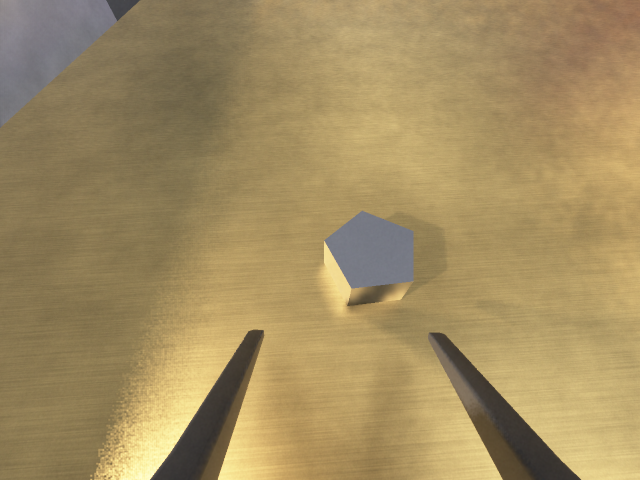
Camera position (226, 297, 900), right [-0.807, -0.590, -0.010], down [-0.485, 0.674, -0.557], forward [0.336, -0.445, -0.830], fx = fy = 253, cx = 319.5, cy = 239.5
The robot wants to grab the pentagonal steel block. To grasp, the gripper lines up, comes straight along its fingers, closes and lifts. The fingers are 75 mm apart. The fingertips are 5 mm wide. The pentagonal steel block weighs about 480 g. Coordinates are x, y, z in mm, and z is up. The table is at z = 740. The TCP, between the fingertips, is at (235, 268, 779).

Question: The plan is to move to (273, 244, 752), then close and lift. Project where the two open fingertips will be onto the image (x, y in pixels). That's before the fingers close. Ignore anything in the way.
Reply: (254, 277) and (371, 278)

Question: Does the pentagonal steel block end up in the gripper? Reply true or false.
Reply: false

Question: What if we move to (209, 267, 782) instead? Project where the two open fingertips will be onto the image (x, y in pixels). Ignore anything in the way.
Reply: (309, 368) and (491, 371)

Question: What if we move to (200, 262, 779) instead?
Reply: (334, 371) and (512, 374)

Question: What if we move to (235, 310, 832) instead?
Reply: (78, 438) and (433, 446)

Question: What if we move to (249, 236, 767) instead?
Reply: (289, 277) and (419, 279)
